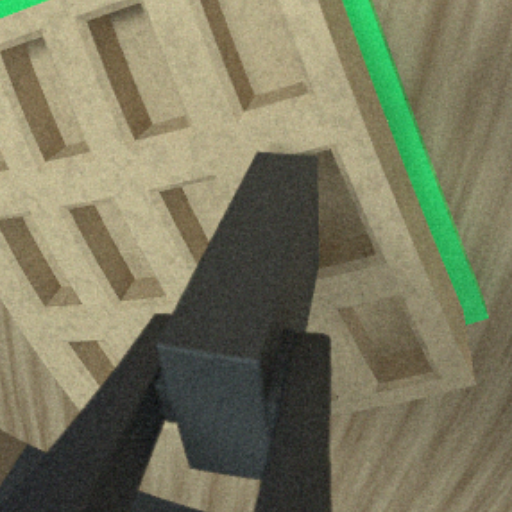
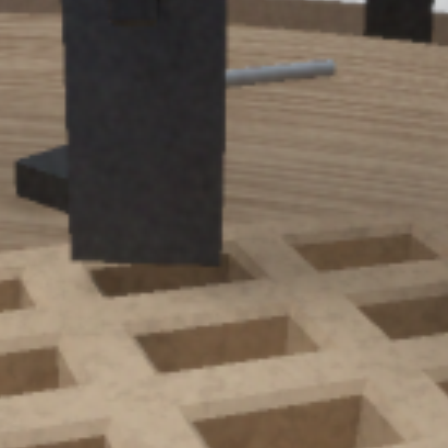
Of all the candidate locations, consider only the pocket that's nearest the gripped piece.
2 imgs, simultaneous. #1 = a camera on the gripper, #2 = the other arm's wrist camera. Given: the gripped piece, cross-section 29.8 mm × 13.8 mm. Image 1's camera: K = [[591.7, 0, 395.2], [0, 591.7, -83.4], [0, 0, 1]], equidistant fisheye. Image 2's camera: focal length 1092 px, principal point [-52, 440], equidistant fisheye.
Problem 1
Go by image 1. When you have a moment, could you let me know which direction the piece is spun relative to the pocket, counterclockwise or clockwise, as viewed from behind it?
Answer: Clockwise

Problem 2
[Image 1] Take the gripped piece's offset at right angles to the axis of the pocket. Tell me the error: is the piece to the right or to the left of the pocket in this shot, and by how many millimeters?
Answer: To the left, 8.0 millimeters

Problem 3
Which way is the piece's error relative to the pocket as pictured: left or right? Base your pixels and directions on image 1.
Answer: Left

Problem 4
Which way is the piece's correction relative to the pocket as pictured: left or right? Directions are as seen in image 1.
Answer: Right

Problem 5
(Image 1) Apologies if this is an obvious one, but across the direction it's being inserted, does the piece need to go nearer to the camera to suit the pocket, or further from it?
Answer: further
